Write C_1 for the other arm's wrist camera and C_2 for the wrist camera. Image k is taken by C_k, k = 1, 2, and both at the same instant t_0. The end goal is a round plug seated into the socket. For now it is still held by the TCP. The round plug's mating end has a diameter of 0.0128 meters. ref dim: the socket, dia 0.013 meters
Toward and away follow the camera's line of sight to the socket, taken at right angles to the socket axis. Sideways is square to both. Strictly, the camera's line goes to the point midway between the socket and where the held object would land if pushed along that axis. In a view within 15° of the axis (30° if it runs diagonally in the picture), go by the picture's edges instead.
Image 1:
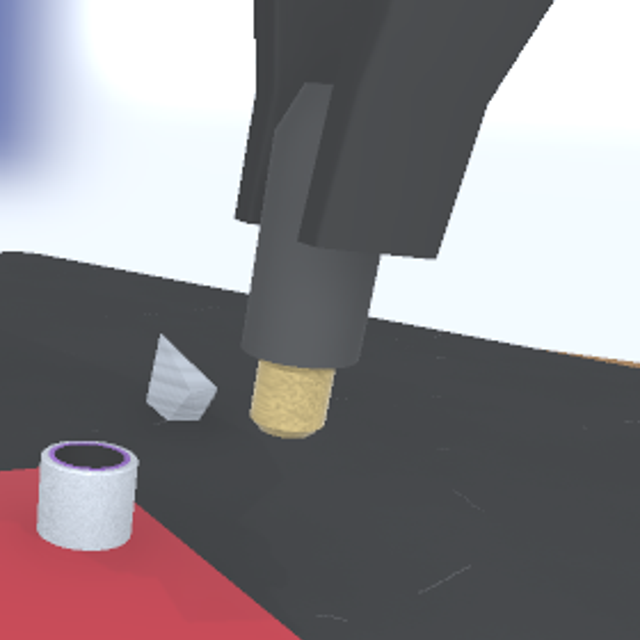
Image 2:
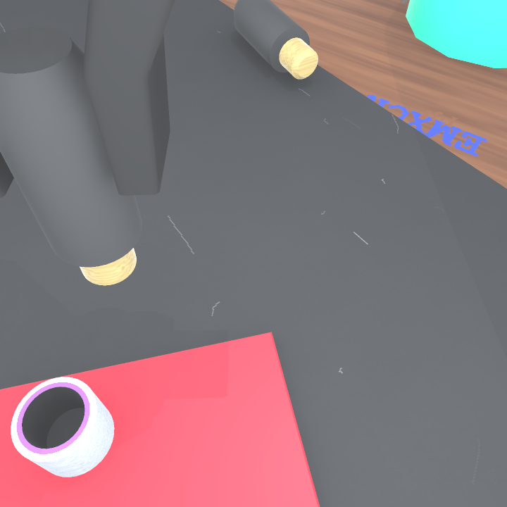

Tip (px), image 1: (284, 429)
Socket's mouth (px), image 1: (89, 455)
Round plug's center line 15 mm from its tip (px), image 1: (300, 346)
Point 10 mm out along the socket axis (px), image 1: (93, 403)
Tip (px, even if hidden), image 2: (111, 267)
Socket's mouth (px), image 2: (53, 416)
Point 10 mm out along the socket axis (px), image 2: (35, 400)
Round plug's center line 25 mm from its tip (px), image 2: (83, 194)
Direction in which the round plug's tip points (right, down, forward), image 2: [-0.03, 0.60, 0.80]
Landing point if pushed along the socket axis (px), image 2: (118, 284)
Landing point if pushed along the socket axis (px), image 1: (278, 470)

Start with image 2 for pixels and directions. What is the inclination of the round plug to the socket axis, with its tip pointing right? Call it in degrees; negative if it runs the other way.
-1.8

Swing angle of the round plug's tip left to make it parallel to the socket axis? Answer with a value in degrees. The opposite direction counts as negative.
-1.8

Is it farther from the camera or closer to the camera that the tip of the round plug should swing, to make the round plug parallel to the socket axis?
Closer

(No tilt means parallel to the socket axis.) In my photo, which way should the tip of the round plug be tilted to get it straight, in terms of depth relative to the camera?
Toward the camera

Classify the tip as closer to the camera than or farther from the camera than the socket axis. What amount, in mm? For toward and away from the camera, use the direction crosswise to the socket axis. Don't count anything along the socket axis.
20.1 mm farther
